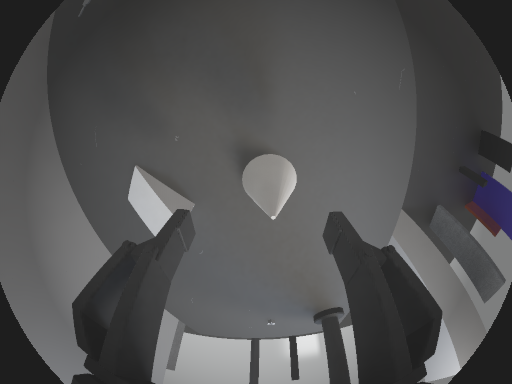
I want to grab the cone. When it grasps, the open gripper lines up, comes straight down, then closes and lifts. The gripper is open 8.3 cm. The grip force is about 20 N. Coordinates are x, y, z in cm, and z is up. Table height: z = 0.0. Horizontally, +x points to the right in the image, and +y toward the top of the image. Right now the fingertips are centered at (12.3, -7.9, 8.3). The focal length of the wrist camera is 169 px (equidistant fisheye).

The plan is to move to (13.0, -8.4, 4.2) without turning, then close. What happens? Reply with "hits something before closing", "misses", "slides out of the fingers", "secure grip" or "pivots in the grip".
secure grip

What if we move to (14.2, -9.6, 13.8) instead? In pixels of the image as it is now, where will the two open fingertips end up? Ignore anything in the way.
(208, 323) and (373, 310)

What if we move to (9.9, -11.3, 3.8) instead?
(192, 219) and (278, 222)
